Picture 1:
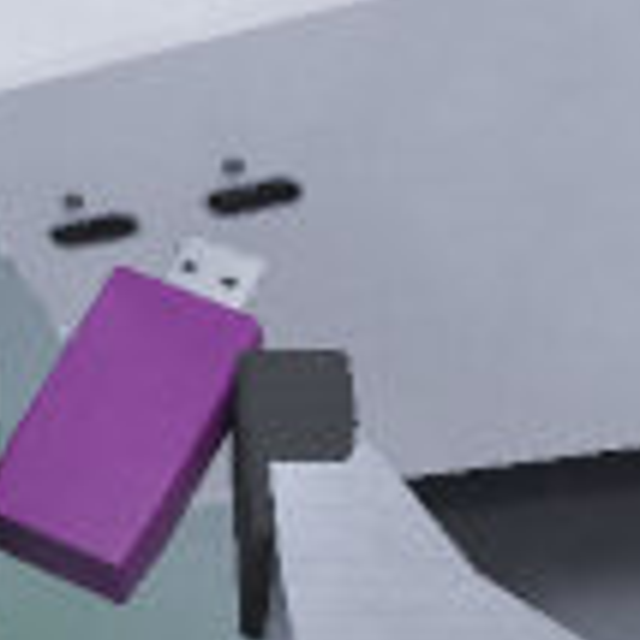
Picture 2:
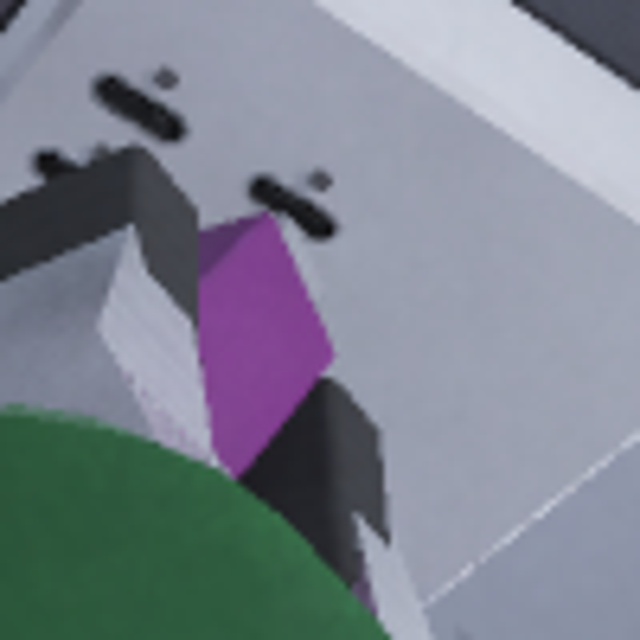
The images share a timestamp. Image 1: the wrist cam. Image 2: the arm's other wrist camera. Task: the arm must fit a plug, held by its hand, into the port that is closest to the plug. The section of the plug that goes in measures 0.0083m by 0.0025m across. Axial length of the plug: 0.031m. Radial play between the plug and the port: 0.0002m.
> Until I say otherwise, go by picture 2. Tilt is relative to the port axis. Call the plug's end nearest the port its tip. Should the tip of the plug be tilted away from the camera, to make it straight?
No
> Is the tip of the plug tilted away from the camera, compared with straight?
Yes
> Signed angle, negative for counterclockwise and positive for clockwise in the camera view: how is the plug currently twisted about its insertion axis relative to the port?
26°
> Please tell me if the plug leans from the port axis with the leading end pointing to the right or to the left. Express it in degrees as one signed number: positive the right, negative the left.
17
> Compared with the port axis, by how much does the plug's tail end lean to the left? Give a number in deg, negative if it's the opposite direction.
17
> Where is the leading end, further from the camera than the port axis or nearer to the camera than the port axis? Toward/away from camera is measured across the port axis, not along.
Nearer
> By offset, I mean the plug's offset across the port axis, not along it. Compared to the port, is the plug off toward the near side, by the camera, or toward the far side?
Toward the near side, 3 mm.
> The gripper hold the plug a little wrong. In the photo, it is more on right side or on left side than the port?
Right side
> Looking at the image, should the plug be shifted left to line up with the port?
Yes
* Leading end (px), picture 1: (226, 253)
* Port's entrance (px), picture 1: (252, 197)
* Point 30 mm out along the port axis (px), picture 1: (203, 465)
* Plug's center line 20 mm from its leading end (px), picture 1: (119, 439)
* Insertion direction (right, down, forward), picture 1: [0.18, -0.74, 0.65]
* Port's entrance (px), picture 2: (292, 208)
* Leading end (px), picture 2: (298, 257)
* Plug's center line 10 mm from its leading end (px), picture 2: (249, 310)
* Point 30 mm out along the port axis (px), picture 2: (241, 447)
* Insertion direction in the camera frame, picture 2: [0.17, -0.59, 0.79]
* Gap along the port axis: 9 mm
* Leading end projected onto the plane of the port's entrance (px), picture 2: (312, 189)
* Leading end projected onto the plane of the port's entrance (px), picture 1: (241, 175)
